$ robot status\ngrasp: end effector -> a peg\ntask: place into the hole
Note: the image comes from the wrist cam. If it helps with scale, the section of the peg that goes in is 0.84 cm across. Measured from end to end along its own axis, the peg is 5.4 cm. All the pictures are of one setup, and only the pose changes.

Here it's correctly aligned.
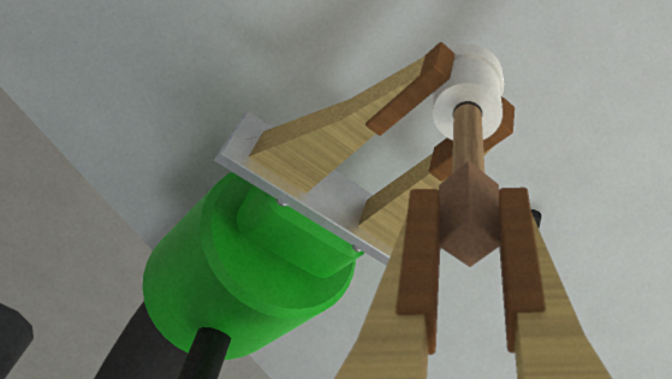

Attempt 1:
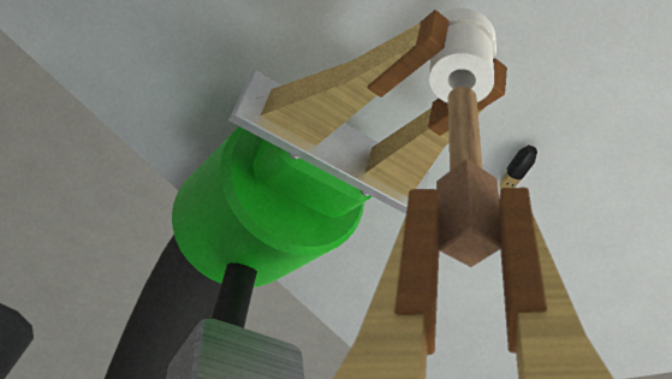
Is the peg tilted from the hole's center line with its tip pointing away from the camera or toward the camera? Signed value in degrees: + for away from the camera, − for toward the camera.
+1

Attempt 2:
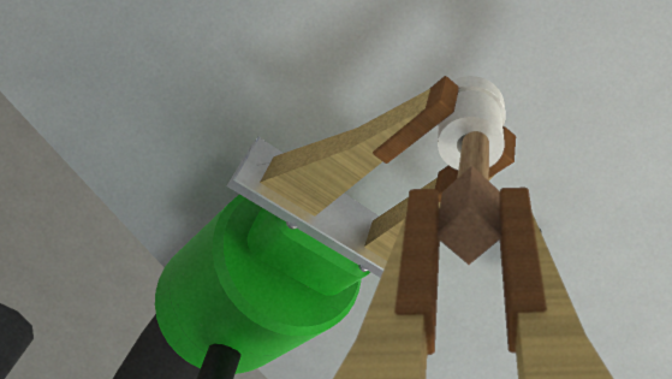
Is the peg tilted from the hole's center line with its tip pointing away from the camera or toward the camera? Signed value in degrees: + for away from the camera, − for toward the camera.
+12
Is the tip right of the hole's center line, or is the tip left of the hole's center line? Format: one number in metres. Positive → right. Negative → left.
+0.0015

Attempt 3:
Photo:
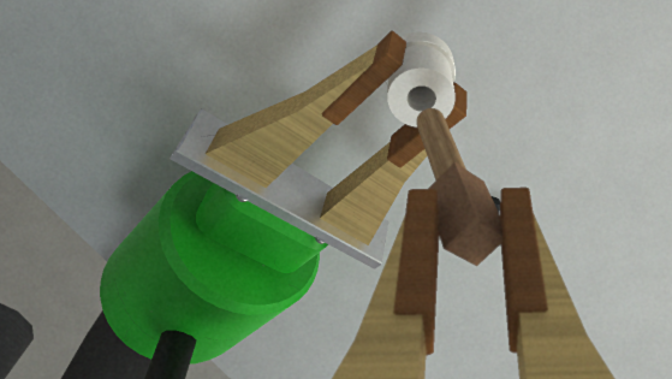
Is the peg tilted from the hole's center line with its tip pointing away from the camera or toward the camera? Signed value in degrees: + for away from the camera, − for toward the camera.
0
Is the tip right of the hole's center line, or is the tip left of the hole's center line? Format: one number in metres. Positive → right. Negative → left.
+0.0021

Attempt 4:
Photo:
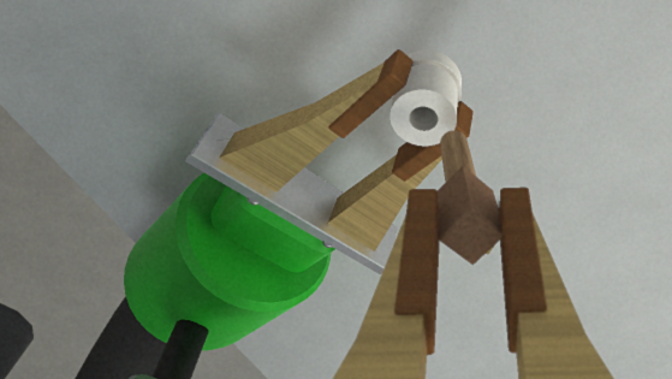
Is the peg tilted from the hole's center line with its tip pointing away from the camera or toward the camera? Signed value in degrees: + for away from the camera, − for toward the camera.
+13
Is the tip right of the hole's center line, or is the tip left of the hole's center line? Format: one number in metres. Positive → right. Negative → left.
+0.0097

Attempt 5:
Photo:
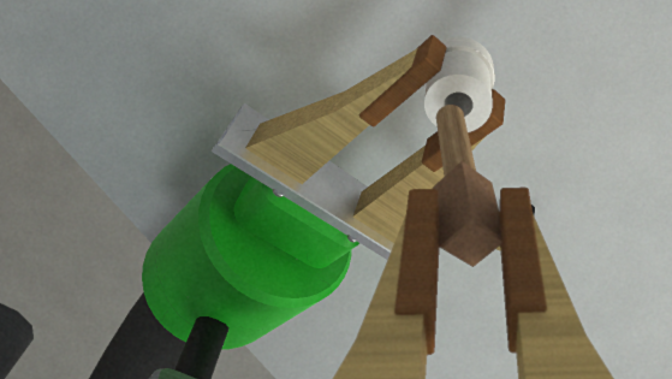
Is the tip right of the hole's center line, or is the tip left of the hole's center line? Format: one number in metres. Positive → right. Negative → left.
-0.0025
